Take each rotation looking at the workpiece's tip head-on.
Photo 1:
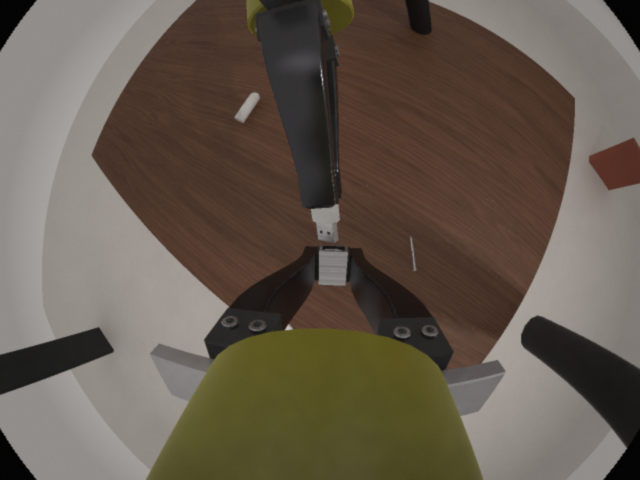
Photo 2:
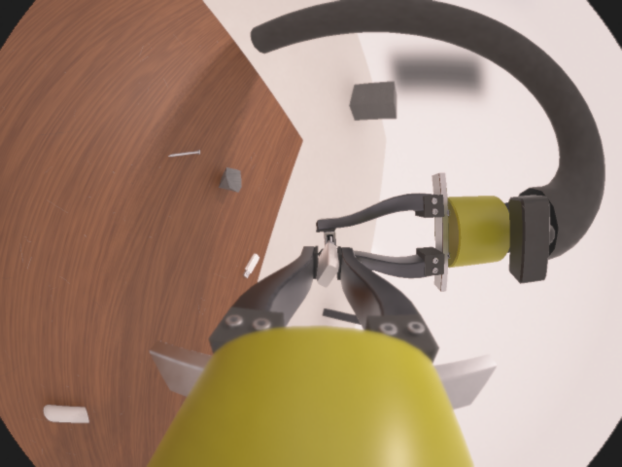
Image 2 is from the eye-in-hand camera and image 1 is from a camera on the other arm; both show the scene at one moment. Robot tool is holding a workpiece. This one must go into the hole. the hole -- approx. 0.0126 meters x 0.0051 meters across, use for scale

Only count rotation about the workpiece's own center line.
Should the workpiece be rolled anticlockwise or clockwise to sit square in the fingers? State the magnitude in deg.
Clockwise, 28.4 deg
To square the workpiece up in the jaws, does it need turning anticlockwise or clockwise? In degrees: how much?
Clockwise, 28.4 deg
